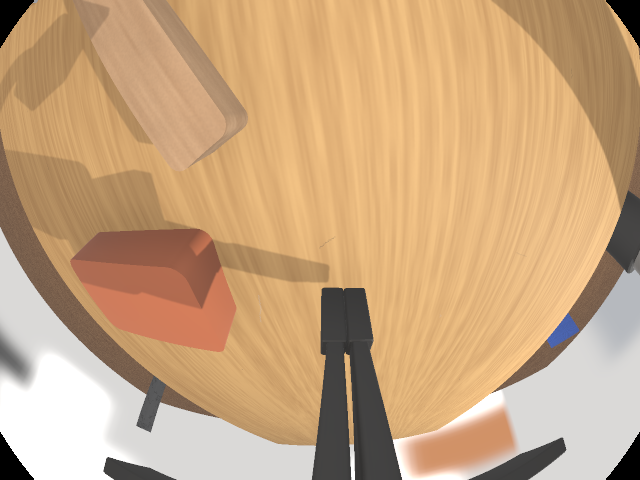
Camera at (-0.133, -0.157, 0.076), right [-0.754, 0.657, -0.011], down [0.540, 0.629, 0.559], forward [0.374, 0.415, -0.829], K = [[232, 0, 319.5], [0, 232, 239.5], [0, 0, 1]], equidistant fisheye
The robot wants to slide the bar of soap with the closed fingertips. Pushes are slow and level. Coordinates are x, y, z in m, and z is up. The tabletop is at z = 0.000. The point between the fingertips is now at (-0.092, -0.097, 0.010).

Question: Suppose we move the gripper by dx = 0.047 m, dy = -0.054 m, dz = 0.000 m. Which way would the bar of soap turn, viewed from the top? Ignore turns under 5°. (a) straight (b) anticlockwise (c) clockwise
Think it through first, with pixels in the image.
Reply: The push goes from (342, 295) to (181, 272).
In the image, it goes mostly left.
The center of mass is at (147, 290). Projected to the push's height, it's at (149, 286).
The push's line passes above the center of mass.
Pushing left, above the center of mass, turns it counterclockwise.
Answer: b

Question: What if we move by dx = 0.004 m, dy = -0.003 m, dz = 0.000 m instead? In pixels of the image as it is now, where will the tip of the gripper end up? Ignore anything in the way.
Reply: (329, 296)

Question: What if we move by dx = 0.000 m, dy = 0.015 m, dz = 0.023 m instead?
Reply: (368, 356)

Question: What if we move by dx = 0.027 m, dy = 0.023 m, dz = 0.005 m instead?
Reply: (328, 347)

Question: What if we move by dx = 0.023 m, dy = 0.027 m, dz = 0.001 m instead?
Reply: (339, 341)
